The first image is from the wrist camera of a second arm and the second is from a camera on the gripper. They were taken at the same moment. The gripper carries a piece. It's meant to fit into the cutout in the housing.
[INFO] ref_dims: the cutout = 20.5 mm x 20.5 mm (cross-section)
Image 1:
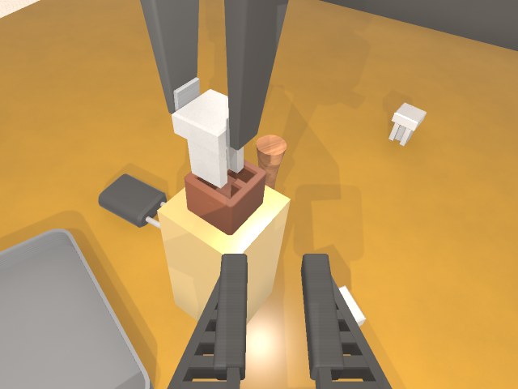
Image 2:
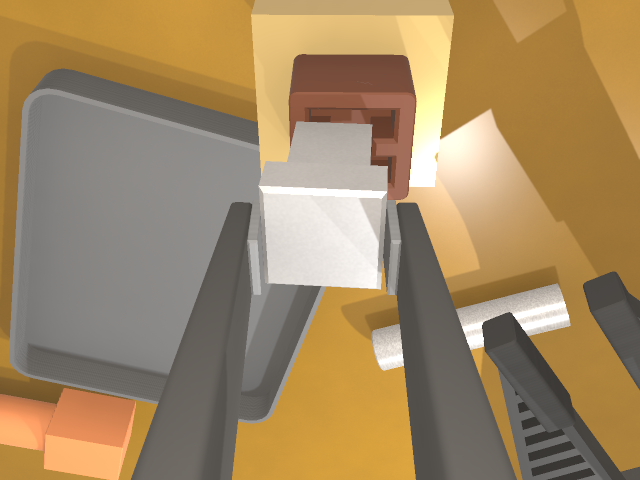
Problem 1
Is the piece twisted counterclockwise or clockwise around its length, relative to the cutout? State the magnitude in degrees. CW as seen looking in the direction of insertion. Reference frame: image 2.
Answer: 0.0 degrees
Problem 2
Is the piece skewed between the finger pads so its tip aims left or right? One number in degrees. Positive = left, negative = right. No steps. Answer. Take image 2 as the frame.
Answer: -4.5
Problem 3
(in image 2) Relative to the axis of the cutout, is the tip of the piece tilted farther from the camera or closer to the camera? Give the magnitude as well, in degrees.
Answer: farther, 0.2 degrees
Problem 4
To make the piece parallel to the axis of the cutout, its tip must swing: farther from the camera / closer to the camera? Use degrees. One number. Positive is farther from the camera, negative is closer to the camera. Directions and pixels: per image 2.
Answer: -0.2
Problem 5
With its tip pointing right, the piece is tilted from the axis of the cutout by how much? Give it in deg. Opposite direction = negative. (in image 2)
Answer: 3.7
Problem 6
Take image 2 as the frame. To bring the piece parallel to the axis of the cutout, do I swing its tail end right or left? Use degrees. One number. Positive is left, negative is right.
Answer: -3.7
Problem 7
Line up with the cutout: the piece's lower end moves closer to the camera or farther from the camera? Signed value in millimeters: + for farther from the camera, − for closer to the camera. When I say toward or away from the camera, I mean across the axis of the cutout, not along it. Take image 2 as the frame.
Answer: -0.9
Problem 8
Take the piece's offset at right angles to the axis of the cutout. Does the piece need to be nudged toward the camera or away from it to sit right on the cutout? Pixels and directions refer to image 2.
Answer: Toward it
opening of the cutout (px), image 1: (226, 174)
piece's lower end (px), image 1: (218, 171)
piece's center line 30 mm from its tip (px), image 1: (214, 120)
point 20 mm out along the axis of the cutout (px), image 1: (226, 143)
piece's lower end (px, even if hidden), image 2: (334, 154)
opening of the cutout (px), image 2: (351, 149)
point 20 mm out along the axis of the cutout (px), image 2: (352, 194)
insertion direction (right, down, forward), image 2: [0.02, -0.61, 0.79]
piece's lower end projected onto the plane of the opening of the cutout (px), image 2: (334, 153)
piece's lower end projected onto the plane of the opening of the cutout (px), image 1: (218, 172)
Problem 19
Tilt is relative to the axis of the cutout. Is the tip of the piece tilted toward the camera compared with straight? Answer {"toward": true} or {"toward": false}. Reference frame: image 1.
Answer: {"toward": true}
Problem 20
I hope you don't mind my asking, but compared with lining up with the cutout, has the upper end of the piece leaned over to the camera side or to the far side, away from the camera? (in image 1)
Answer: Far side
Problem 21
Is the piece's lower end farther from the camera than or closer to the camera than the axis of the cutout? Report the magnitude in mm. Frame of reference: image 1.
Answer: farther, 1.8 mm
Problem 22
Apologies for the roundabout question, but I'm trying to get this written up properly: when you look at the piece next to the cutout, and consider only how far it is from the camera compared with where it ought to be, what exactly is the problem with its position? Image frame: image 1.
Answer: It's too far from the camera
